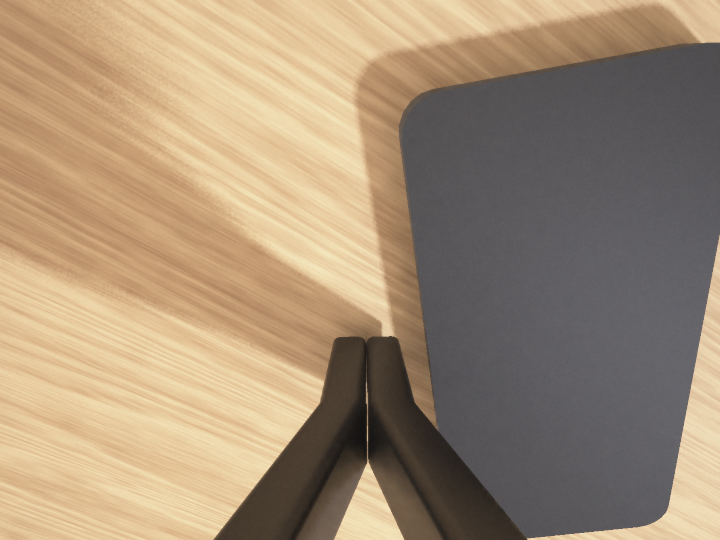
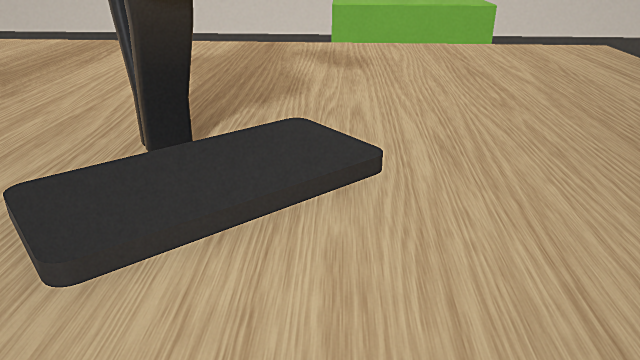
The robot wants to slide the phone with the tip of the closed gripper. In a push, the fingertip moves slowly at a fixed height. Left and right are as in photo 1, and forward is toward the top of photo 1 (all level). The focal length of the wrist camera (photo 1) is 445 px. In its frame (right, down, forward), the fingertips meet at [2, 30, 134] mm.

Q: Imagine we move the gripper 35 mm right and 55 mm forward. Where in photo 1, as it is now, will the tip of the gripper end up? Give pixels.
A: [509, 193]

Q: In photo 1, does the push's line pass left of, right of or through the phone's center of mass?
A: Left of it

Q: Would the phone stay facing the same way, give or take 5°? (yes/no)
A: no
